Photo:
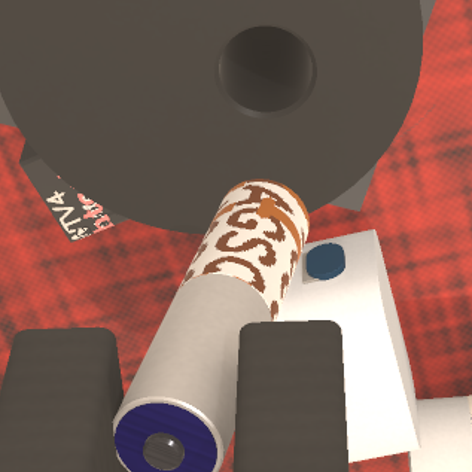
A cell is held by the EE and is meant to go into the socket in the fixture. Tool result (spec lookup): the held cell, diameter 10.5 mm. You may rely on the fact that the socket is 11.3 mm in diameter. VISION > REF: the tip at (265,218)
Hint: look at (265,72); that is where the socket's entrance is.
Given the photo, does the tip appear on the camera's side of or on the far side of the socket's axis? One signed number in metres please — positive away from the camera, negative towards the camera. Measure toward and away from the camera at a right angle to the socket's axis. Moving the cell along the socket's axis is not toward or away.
+0.0092
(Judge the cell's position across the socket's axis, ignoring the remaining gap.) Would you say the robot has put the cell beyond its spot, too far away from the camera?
Yes
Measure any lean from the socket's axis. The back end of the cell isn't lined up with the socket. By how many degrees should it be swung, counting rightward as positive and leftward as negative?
+11°
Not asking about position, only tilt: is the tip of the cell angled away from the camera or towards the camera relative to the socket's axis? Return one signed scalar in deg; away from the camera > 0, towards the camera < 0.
+3
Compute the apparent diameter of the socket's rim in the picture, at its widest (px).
93
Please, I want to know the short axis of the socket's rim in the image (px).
86
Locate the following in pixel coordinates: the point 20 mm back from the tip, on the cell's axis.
(225,308)
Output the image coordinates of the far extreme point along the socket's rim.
(264,114)
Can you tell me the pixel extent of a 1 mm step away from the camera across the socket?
7.6
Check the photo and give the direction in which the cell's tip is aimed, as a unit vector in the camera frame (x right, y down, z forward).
[0.18, -0.56, 0.81]
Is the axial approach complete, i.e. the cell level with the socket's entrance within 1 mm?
No
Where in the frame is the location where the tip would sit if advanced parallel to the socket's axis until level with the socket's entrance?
(266,140)
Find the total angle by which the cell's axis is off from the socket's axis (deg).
11
